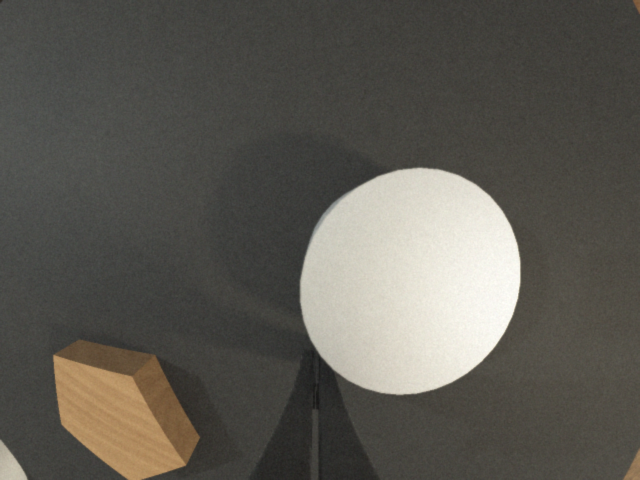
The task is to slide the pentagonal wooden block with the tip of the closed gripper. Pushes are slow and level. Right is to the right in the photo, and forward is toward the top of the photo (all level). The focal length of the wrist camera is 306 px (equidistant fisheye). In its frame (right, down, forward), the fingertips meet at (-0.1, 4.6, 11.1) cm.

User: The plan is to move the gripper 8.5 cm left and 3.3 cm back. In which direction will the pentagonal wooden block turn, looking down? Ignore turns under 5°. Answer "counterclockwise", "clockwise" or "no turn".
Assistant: no turn

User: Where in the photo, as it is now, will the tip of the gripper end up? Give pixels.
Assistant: (140, 405)

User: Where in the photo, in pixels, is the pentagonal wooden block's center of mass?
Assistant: (118, 414)
